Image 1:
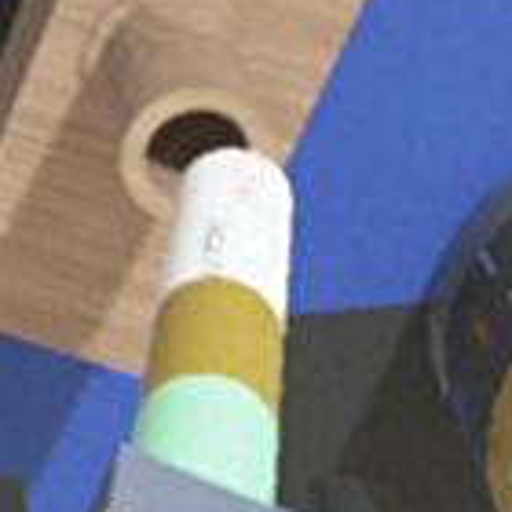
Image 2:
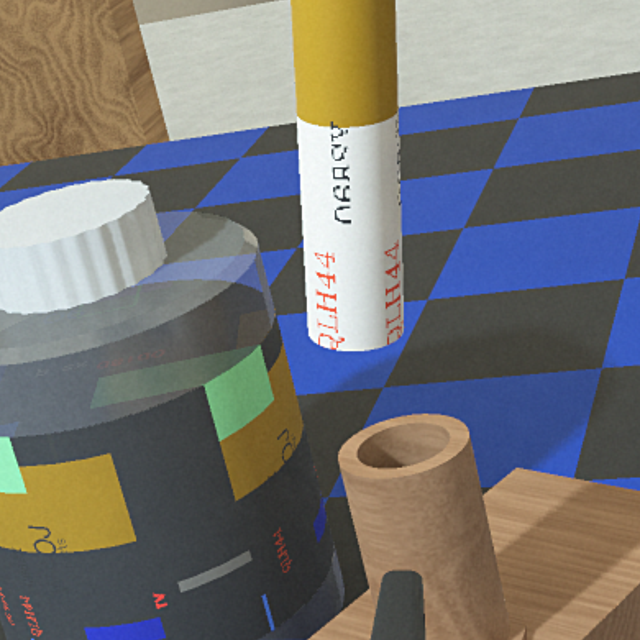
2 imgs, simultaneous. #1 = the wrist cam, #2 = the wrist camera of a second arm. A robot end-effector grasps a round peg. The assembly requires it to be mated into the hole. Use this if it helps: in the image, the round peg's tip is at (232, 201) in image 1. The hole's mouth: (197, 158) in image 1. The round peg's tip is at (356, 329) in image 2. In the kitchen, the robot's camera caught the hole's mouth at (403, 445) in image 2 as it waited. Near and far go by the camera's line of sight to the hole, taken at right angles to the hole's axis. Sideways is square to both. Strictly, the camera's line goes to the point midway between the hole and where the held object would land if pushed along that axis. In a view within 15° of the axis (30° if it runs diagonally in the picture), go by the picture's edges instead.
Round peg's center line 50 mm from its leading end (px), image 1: (202, 455)
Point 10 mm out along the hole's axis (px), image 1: (208, 195)
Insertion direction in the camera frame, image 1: [0.05, -0.42, 0.91]
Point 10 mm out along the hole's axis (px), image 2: (387, 375)
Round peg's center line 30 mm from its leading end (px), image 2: (346, 97)
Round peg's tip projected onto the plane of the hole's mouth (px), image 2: (385, 456)
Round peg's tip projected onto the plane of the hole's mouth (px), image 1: (210, 133)

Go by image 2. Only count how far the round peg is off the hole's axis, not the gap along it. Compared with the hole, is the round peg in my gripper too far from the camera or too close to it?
It's too close to the camera.

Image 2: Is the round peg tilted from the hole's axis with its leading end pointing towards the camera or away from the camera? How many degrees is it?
Away, 4.3°

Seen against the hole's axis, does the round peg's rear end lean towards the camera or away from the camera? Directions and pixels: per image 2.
Towards

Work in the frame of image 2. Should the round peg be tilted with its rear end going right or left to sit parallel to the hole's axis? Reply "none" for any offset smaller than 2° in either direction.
Left

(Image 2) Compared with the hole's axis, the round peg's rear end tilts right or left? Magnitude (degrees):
Right, 9.8°

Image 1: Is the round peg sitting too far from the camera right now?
No
